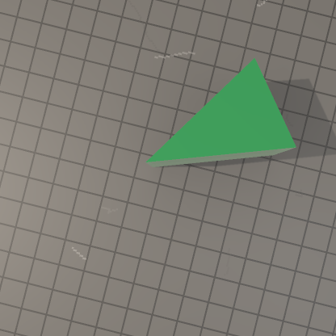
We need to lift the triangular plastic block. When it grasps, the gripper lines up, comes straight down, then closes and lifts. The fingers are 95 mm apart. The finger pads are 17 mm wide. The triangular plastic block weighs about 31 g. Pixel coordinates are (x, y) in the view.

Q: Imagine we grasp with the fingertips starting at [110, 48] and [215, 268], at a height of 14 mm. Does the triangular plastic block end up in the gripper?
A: Yes.
